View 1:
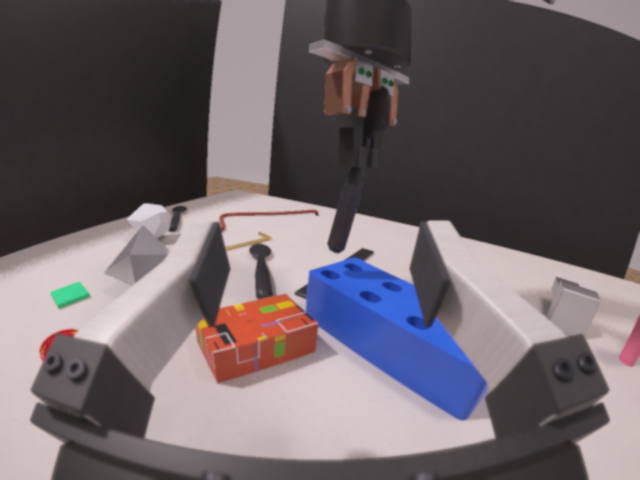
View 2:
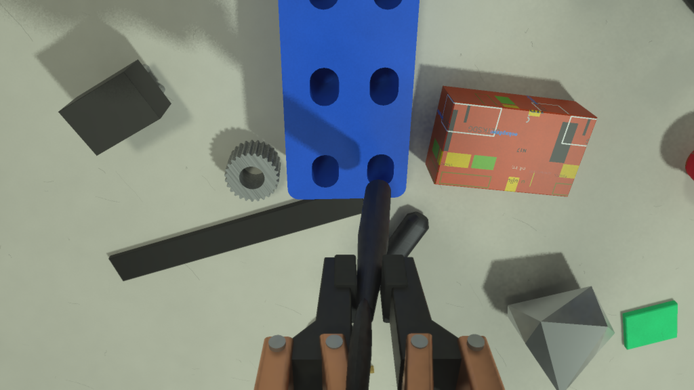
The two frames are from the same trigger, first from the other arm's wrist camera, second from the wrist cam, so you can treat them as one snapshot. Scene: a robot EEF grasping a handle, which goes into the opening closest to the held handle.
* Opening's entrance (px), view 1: (330, 274)
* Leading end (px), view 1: (334, 251)
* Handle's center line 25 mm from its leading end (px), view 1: (343, 220)
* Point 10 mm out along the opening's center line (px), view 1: (331, 263)
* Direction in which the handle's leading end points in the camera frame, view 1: [-0.26, 0.93, 0.28]
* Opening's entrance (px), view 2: (380, 170)
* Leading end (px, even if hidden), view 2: (378, 192)
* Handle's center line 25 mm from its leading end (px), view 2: (375, 217)
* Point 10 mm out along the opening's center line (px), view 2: (382, 180)
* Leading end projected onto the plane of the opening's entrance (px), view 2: (374, 173)
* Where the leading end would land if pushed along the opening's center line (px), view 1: (331, 273)
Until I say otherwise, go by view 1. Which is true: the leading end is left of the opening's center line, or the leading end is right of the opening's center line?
Right
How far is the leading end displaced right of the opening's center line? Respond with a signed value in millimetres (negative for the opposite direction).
0.9
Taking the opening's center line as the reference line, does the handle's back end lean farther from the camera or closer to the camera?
Farther
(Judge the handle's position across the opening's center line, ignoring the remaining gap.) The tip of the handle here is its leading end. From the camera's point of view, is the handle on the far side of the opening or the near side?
The far side
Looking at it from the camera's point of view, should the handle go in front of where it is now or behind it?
front
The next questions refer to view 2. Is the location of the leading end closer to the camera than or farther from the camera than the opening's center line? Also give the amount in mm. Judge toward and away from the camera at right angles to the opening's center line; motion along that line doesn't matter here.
0.9 mm farther
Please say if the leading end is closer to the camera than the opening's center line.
No
